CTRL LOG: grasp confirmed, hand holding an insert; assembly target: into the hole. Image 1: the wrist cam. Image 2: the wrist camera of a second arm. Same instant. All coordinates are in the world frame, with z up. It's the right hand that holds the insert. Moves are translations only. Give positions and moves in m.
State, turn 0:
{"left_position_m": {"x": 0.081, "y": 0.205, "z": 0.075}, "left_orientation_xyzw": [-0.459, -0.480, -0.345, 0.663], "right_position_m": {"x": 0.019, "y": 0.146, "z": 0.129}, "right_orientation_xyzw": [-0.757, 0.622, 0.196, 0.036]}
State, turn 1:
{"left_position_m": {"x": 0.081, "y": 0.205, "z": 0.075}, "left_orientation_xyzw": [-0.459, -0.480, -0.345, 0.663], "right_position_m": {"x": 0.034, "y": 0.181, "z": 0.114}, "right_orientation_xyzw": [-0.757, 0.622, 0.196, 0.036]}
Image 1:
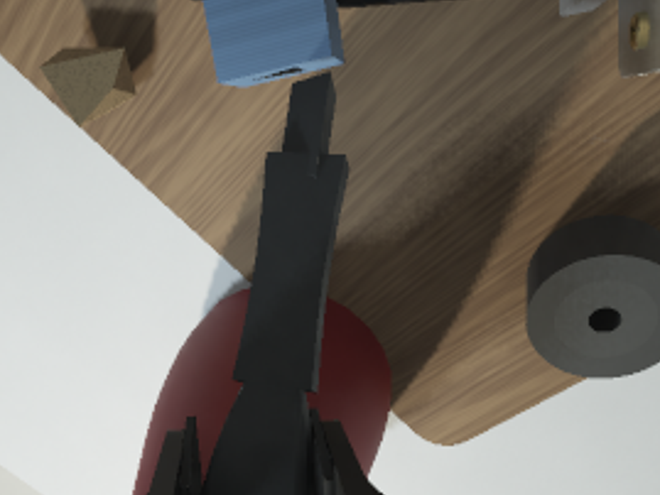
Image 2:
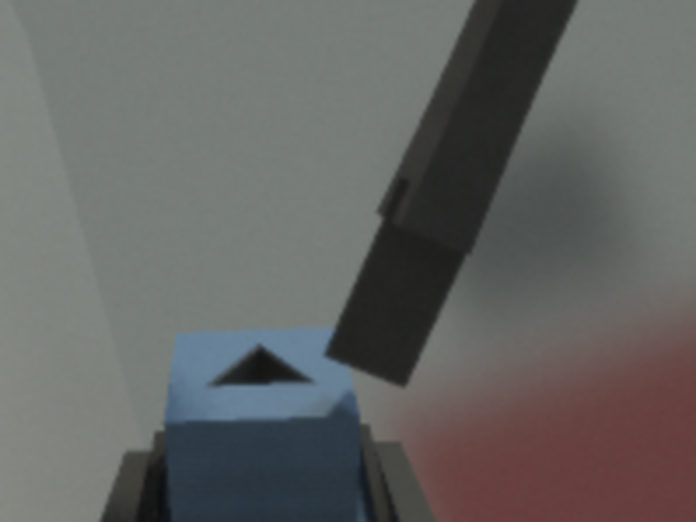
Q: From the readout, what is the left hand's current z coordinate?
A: 0.075
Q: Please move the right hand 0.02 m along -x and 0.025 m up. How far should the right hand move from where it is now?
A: {"x": -0.020, "y": 0.000, "z": 0.025}
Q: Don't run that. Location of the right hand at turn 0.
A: {"x": 0.019, "y": 0.146, "z": 0.129}
